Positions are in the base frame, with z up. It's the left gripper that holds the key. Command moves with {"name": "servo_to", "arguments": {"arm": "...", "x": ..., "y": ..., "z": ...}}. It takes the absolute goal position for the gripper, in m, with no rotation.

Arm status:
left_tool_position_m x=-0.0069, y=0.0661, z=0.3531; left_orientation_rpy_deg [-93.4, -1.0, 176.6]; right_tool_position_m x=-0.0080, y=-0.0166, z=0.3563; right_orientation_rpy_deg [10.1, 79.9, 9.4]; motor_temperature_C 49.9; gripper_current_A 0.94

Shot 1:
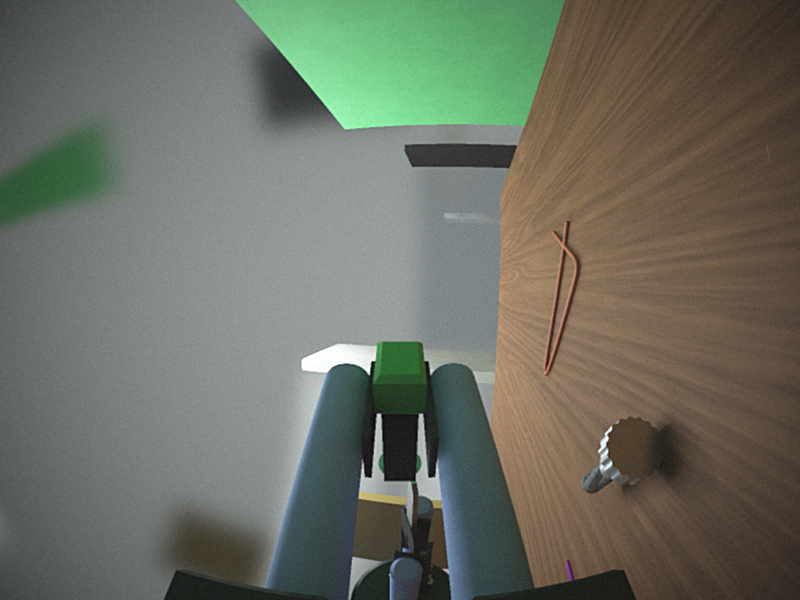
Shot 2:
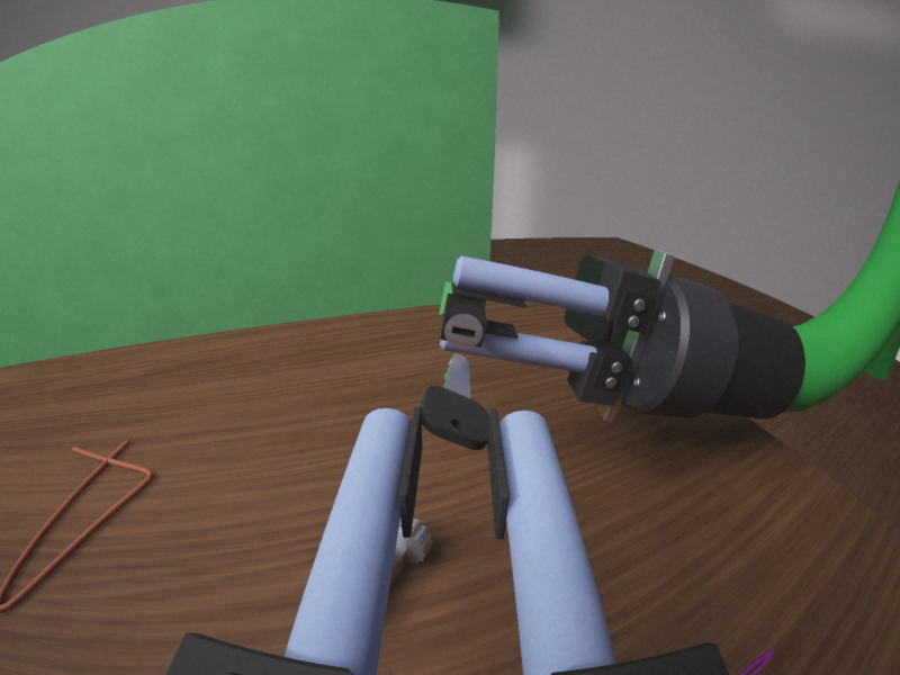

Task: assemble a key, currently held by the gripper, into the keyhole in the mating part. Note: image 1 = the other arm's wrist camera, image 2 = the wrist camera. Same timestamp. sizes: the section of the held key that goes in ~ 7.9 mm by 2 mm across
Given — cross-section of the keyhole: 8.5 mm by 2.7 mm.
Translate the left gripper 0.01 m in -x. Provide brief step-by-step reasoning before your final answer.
Now at x=-0.0069, y=0.0661, z=0.3531
Move by x=-0.0100, y=0.0000, z=0.0000
x: -0.0069 - 0.0100 = -0.0169
y: 0.0661 + 0.0000 = 0.0661
z: 0.3531 + 0.0000 = 0.3531
Answer: {"name": "servo_to", "arguments": {"arm": "left", "x": -0.0169, "y": 0.0661, "z": 0.3531}}
